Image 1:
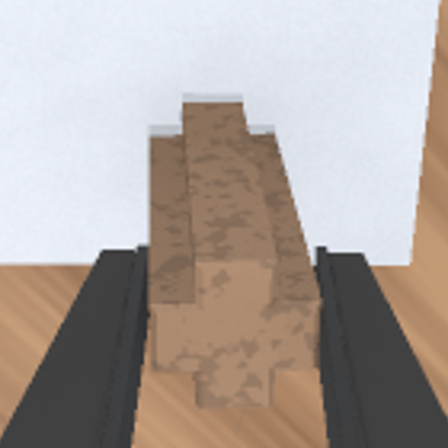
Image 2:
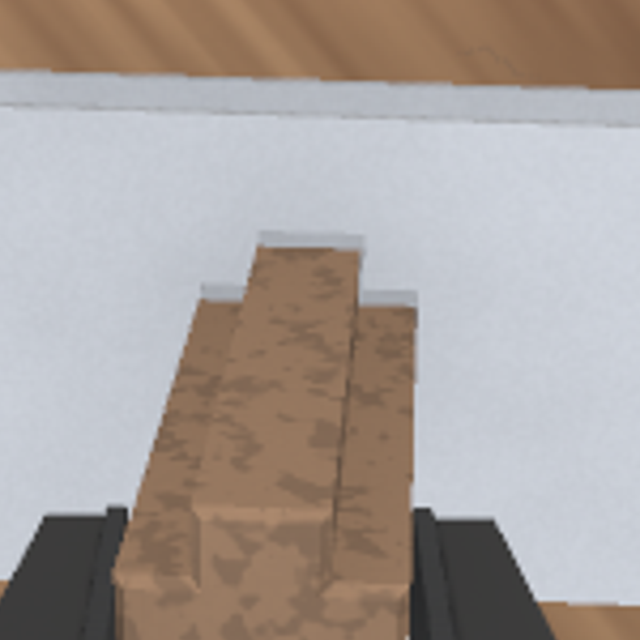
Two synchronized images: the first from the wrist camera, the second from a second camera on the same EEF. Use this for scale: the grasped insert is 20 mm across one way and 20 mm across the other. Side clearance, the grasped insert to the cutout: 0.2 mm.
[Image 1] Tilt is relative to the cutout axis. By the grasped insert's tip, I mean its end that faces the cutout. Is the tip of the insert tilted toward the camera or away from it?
away

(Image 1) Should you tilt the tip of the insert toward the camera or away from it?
toward

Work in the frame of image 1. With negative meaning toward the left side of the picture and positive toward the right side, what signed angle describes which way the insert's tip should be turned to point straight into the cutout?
+2°

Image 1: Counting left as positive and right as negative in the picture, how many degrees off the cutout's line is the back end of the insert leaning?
-2°

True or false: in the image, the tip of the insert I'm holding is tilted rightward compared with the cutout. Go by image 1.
False
